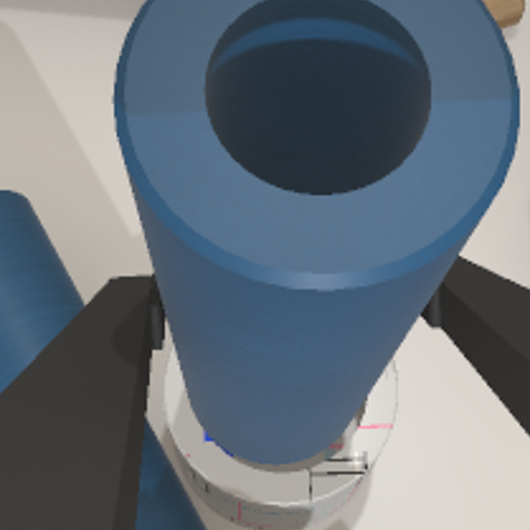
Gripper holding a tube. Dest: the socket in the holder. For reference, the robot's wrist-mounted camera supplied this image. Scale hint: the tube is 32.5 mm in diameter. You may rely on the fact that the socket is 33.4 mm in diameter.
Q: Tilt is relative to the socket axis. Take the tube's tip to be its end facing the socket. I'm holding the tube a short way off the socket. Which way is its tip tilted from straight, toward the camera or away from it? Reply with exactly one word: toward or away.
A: away

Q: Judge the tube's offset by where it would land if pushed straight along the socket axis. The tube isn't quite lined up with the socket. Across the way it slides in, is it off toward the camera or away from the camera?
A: toward

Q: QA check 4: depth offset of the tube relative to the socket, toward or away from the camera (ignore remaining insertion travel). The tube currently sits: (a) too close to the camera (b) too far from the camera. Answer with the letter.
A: a

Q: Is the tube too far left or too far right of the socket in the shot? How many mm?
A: Left, 1 mm
